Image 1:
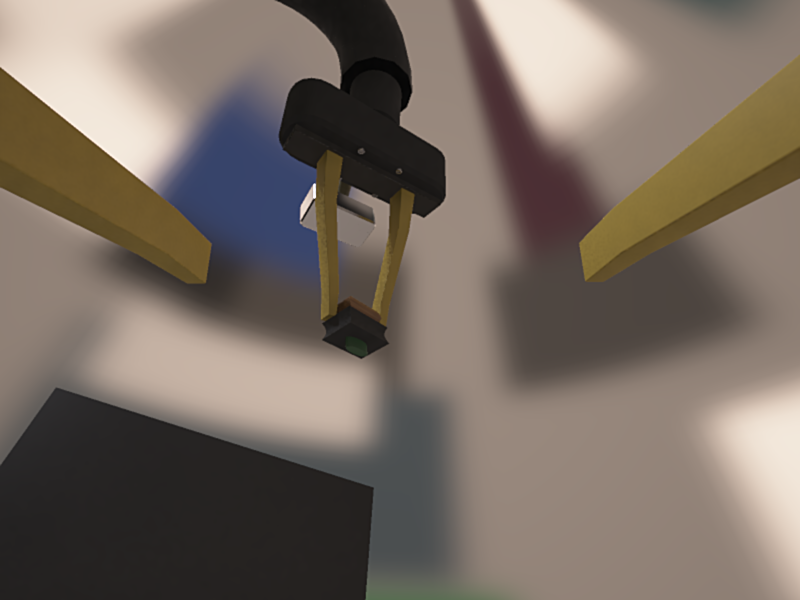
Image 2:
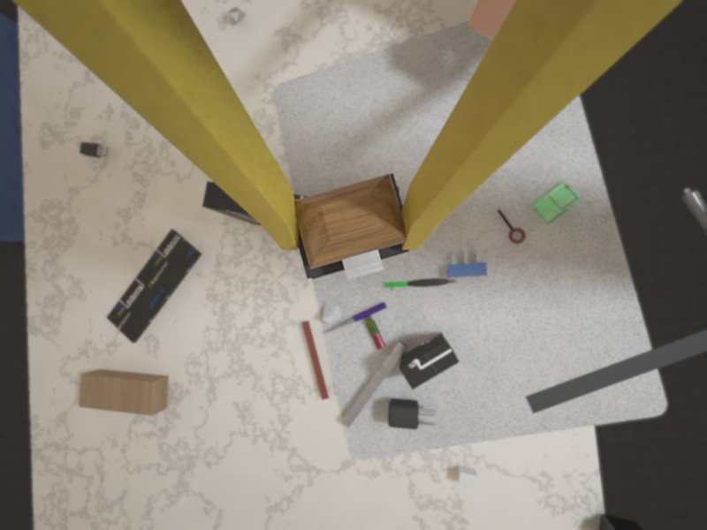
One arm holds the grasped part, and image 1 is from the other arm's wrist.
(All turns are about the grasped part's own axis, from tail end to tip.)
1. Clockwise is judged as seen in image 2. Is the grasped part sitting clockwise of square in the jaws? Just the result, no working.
No

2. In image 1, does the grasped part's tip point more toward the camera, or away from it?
Toward

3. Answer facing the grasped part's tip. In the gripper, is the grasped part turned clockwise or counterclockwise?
Clockwise

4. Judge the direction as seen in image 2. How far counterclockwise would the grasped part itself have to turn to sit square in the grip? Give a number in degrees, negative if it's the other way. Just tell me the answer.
-16
